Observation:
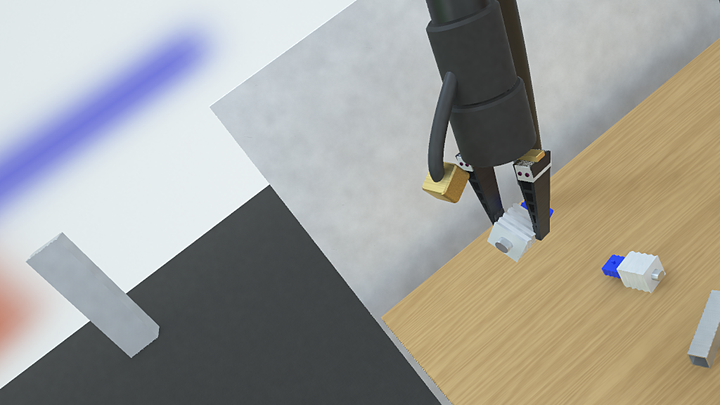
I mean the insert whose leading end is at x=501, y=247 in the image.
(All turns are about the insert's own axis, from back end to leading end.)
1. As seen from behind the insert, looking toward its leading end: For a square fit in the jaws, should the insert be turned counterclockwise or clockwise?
clockwise
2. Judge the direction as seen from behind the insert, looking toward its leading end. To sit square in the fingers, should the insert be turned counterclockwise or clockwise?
clockwise
